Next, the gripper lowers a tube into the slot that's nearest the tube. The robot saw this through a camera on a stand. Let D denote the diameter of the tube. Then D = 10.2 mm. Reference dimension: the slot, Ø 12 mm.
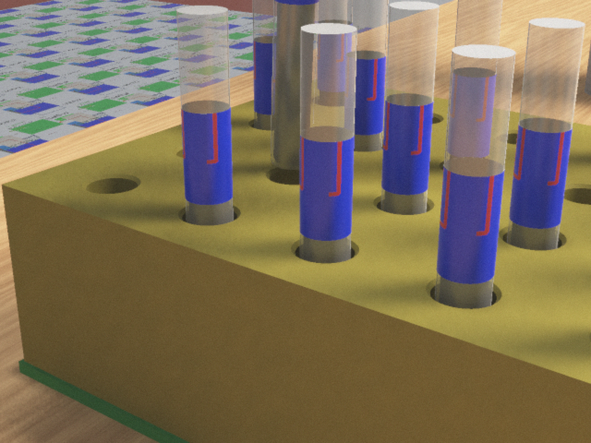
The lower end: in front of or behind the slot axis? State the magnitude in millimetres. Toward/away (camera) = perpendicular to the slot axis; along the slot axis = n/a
Behind, 4 mm
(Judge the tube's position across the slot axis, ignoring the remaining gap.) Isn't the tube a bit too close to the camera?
No
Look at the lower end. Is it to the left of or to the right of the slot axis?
Left
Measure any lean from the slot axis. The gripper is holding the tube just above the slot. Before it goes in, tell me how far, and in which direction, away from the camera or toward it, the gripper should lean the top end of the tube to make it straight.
2.4 degrees, away from the camera
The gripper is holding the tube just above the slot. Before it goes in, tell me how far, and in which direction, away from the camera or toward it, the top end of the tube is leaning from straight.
2.4 degrees, toward the camera
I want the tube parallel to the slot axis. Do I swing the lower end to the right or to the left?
Right
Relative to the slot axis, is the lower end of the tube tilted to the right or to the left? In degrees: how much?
Left, 1.8°
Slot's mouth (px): (294, 175)
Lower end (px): (290, 162)
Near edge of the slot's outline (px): (294, 183)
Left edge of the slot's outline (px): (269, 175)
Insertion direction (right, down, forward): [-0.01, 0.92, 0.39]
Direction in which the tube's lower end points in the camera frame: [-0.04, 0.90, 0.43]
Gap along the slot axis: 2 mm
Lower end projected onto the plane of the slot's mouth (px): (290, 168)
